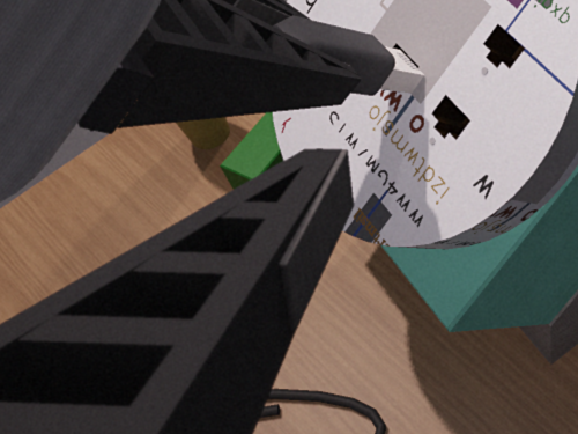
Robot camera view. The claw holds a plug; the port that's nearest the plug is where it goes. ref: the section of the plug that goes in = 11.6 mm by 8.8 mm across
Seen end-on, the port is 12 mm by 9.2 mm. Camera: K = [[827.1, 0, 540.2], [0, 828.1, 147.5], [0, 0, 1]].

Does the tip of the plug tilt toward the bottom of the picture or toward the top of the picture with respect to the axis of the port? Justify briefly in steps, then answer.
Tip at (406, 71)
20 mm back along its center line: (359, 62)
If it were straight, that would be at (358, 54)
The difference has a component of 7.0 px toward the bottom of the picture
At about 3.8 px/mm, that's 7.0 / 3.8 = 1.8 mm
Its rear end leans asin(1.8 / 20) = 5° that way, so its tip points toward the top of the picture
=> Up
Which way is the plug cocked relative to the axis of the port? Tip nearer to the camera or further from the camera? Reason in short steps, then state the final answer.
If it were straight, the plug would be seen about 41° from end-on
It's seen about 38° from end-on
Its rear end leans 41 - 38 = 3° nearer to the camera, so its tip points further from the camera
=> Further
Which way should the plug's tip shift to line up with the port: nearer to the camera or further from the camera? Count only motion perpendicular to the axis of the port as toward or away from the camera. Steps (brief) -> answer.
Tip at (406, 71), port at (400, 64)
Gap along the axis ≈ 0.9 mm
Pushed straight in, it lands at (408, 72)
Its miss has a component of 9.7 px nearer to the camera
Scale that way ≈ 2.66 px/mm
Offset = 9.7 / 2.66 = 3.6 mm
=> Further
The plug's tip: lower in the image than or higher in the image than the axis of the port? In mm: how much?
Lower, 1.5 mm
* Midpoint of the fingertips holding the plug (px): (325, 60)
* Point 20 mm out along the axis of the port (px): (352, 46)
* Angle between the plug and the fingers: 9°
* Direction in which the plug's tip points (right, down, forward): [0.47, 0.03, 0.88]
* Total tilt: 6°
